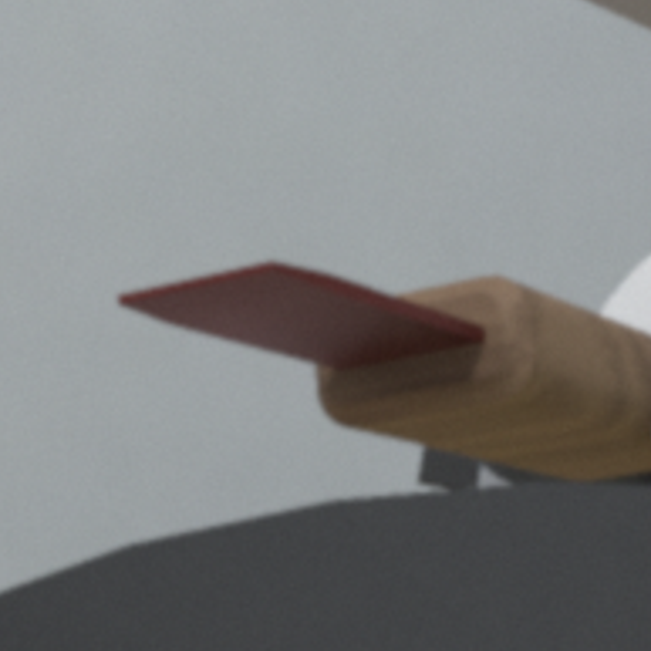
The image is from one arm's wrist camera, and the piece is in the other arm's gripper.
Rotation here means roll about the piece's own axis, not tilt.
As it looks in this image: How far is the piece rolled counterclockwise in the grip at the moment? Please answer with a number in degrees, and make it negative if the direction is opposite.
16.8

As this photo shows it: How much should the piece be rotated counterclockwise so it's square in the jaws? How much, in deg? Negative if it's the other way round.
-16.8

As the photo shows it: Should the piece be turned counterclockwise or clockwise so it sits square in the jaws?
Clockwise

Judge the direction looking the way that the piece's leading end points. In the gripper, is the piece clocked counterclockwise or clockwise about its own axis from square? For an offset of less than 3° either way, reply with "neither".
Clockwise
